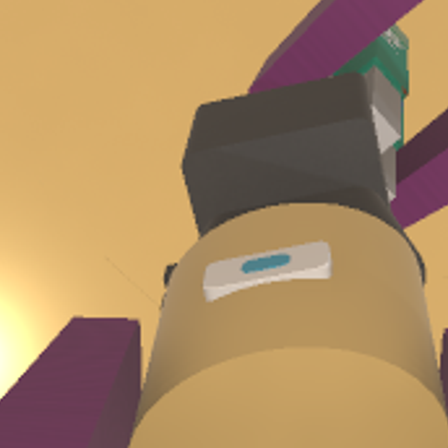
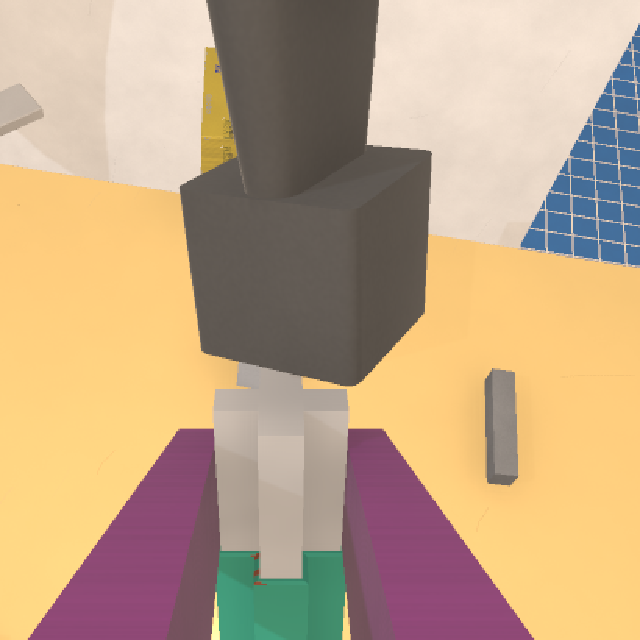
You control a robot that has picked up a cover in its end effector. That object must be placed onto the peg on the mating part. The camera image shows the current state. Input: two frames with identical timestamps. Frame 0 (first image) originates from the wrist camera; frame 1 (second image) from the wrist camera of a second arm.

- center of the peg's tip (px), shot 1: (336, 163)
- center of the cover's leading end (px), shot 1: (296, 170)
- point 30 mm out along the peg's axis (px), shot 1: (327, 225)
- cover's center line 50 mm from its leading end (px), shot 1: (292, 305)
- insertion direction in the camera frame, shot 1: [0.08, -0.43, 0.90]
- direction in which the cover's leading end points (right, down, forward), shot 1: [0.02, -0.46, 0.89]
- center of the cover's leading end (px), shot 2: (315, 331)
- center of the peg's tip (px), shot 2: (280, 399)
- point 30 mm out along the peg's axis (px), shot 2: (280, 204)
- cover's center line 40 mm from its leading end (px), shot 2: (303, 33)
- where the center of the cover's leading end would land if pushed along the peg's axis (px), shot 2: (313, 389)
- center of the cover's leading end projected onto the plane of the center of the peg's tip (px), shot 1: (300, 151)

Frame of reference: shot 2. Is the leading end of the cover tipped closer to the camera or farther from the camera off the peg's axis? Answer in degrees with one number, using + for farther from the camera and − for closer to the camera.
+1

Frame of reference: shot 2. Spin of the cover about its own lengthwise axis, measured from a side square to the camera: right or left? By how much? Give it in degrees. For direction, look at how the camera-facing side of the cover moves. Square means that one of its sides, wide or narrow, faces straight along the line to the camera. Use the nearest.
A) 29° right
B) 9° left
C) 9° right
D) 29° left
D

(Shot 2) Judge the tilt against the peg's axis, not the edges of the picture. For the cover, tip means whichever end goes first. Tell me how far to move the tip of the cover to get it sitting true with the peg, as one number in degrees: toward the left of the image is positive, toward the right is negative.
4°

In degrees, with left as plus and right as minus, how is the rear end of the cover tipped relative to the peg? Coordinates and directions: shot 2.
+4°

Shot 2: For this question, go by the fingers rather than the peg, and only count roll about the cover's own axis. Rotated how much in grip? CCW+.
+14°

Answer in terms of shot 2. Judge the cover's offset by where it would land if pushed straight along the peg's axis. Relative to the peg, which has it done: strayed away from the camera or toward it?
away

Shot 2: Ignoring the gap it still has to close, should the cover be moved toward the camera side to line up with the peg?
Yes

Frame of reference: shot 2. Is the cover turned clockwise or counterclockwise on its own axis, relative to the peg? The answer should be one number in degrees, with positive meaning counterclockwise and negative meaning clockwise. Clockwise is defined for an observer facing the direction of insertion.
-30

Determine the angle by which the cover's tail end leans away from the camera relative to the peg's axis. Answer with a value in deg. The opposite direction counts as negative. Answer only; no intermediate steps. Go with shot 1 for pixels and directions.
+1

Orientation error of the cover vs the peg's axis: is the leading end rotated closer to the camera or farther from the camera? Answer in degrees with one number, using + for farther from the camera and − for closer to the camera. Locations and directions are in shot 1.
-1
